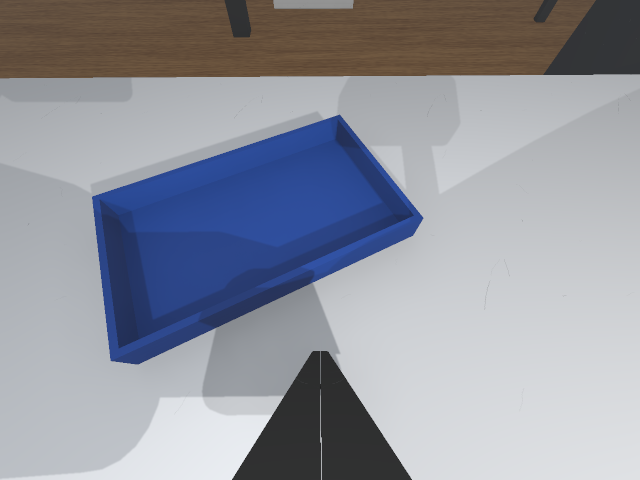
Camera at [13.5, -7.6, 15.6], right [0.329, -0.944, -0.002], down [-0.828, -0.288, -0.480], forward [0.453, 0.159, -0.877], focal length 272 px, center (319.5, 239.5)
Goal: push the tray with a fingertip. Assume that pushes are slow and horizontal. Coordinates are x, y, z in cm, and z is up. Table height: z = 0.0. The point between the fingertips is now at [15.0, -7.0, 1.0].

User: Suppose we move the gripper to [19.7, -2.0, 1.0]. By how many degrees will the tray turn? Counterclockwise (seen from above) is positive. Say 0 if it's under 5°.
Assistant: 0

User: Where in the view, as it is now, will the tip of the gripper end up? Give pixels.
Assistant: [266, 245]

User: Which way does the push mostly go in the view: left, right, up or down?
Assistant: up

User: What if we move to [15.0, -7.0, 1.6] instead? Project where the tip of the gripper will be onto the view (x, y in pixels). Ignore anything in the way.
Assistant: [320, 352]

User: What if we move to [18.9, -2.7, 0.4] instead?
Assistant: [274, 264]

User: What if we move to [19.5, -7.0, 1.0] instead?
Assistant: [346, 273]

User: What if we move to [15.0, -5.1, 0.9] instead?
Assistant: [284, 340]
